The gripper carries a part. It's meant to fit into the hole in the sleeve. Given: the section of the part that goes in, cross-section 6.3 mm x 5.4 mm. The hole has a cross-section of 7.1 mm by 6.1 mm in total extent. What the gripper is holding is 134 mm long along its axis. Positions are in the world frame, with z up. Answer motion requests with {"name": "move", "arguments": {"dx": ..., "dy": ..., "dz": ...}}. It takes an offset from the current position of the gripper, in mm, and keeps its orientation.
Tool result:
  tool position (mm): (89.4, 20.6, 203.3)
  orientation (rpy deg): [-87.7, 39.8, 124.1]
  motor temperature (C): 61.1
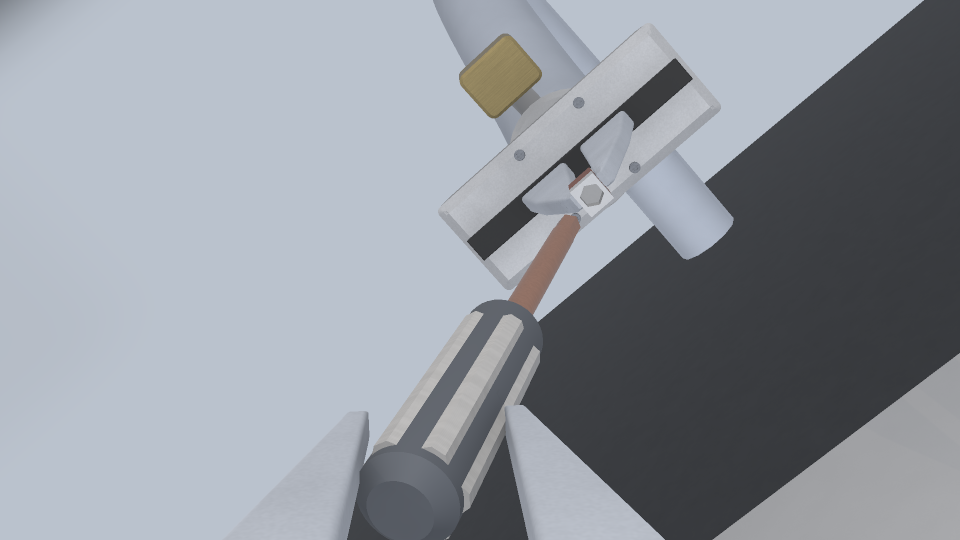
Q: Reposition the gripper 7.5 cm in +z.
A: {"name": "move", "arguments": {"dx": 0.0, "dy": 0.0, "dz": 75.0}}
